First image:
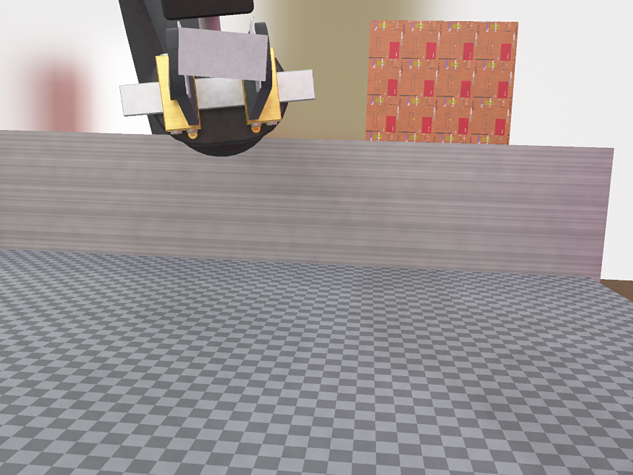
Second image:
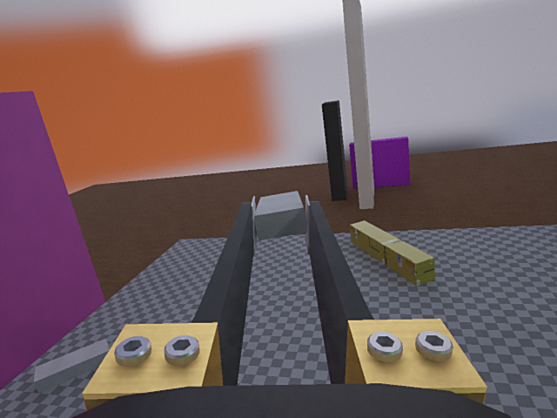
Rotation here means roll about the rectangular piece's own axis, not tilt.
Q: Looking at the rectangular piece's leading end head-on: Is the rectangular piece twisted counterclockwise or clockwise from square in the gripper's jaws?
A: Clockwise
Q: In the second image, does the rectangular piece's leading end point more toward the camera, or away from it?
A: Away
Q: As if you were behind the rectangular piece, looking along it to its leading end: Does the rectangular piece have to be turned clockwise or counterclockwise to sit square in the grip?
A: Clockwise
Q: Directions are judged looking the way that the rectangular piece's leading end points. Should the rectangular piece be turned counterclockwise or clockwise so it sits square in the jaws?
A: Clockwise
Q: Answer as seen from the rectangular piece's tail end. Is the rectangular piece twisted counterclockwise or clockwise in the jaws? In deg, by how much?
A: 9° counterclockwise
